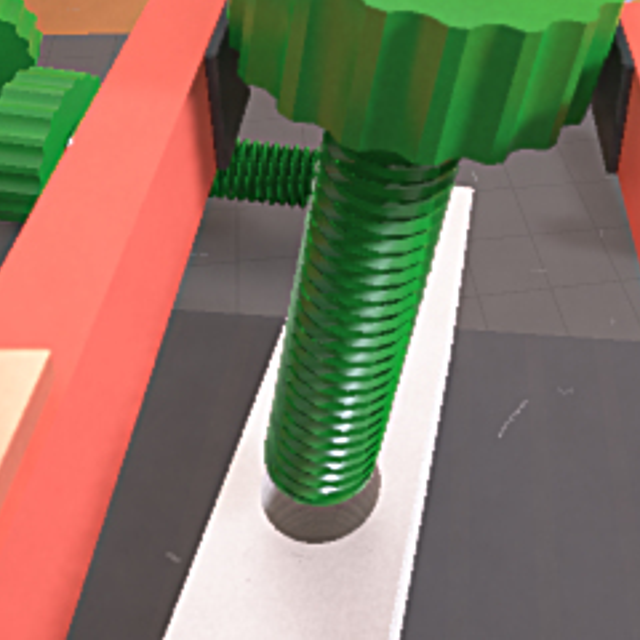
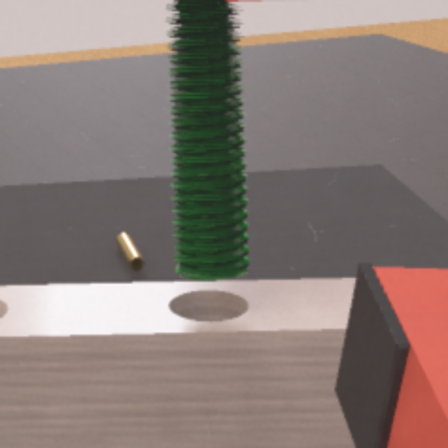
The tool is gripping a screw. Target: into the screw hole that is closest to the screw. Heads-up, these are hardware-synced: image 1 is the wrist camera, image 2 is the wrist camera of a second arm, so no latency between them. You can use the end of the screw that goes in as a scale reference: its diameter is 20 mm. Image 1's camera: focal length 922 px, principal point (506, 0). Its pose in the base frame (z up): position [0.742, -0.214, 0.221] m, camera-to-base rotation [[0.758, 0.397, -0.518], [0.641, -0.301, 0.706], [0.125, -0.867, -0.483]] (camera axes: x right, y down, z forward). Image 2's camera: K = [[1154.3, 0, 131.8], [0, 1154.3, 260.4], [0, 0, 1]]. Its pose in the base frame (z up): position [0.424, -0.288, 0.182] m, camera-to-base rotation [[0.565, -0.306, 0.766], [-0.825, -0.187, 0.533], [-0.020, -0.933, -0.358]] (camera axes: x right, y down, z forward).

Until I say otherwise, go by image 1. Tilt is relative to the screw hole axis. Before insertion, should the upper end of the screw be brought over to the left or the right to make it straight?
left
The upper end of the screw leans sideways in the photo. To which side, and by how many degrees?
Right, 7°
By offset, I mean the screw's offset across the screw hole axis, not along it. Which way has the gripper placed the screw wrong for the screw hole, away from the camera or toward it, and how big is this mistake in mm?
Toward the camera, 1 mm.
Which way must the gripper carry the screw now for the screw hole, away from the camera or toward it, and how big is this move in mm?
Away from the camera, 1 mm.
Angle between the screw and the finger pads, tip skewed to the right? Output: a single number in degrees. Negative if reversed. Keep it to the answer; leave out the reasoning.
-10
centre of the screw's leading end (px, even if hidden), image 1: (320, 454)
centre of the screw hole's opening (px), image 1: (321, 484)
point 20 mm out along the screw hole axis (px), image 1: (324, 411)
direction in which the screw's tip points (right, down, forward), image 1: [-0.24, 0.86, 0.46]
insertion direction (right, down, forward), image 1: [-0.12, 0.87, 0.48]
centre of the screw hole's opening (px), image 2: (208, 305)
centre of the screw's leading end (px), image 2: (212, 271)
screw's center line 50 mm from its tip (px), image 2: (206, 78)
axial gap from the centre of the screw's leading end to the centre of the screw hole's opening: 10 mm
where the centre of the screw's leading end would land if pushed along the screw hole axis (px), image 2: (212, 305)
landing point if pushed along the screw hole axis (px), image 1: (319, 489)
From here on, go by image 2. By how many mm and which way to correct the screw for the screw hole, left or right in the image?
1 mm left
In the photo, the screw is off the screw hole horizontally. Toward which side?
The right side
